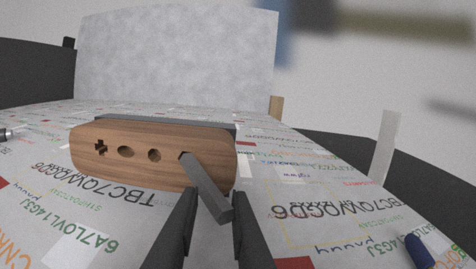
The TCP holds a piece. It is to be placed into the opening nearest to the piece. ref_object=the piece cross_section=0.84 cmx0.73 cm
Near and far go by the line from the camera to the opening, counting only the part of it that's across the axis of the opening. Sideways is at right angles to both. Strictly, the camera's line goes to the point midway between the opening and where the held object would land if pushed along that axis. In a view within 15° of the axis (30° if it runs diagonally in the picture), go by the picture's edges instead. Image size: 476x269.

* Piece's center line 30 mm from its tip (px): (215, 201)

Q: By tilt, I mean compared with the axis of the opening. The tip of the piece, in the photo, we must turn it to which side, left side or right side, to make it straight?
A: right

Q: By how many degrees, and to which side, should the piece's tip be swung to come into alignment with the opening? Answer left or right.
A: 32 degrees, right

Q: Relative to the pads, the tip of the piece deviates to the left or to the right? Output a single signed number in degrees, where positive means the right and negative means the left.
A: -30

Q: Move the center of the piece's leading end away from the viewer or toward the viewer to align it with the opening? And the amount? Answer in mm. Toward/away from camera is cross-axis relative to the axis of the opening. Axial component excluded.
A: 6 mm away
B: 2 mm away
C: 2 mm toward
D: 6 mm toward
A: B

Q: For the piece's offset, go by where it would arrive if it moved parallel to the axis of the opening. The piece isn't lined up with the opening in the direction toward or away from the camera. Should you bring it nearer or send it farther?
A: Farther
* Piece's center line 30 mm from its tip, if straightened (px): (171, 191)
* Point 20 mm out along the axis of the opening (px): (177, 176)
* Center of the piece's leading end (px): (187, 159)
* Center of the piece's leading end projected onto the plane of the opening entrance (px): (188, 156)
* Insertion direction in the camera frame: [-0.07, -0.22, 0.97]
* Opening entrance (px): (186, 159)

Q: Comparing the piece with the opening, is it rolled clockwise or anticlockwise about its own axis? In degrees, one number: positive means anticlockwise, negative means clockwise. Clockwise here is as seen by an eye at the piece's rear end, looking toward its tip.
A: 0
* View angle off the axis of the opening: 24°
